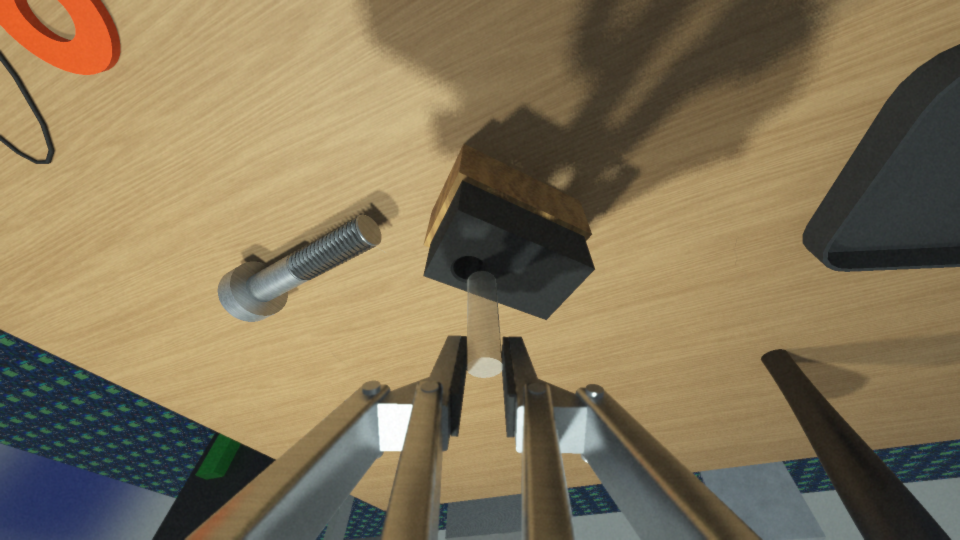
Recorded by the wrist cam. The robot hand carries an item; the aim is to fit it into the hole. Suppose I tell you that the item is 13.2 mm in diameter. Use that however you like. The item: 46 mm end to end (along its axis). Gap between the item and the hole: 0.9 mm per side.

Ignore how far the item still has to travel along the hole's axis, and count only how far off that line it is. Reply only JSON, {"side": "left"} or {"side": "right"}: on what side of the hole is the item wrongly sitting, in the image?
{"side": "right"}

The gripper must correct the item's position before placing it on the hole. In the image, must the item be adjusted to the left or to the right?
To the left

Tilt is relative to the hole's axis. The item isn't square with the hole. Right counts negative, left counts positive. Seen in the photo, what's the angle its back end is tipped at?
-3°

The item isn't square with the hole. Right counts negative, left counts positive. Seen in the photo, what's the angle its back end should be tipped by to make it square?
3°

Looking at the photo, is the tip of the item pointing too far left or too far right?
It's pointing too far left.

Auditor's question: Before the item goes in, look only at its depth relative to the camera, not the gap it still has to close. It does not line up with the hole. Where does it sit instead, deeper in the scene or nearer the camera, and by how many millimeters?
Deeper in the scene, 2 mm
